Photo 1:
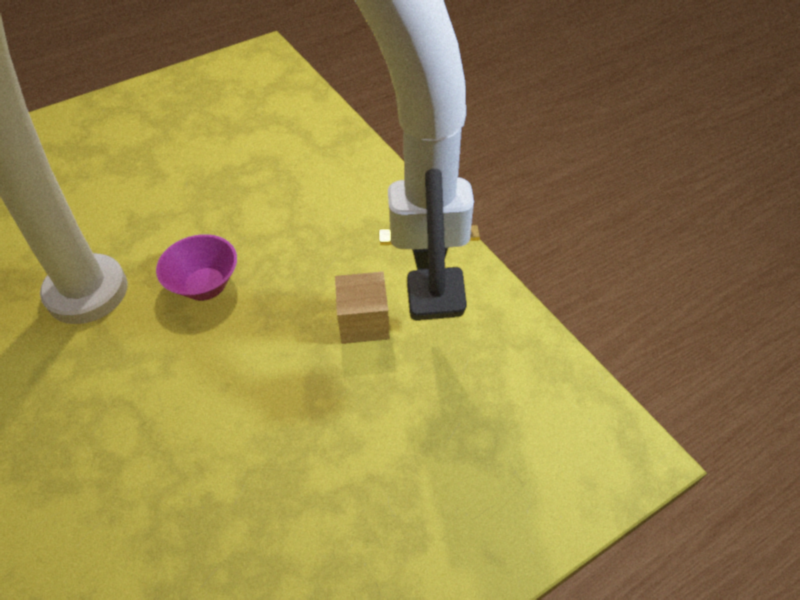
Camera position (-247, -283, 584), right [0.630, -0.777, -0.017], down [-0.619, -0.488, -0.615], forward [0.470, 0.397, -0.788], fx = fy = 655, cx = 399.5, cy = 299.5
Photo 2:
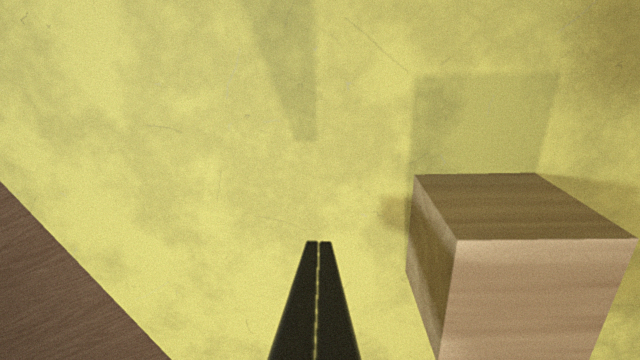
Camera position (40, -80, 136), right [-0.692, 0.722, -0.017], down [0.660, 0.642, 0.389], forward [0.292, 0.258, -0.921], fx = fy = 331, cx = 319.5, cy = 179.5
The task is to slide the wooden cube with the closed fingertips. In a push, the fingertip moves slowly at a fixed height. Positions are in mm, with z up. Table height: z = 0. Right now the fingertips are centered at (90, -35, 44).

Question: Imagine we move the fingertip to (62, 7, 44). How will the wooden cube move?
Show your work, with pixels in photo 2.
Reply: The push goes from (318, 256) to (464, 279).
In photo 2, it goes mostly right.
The center of mass is at (491, 259). Projected to the push's height, it's at (513, 289).
The push's line passes through the center of mass.
Pushing right, through the center of mass, slides it with almost no turn.
Answer: It slides along with almost no turn.

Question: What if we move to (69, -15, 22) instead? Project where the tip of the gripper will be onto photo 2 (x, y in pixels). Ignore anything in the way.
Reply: (393, 222)
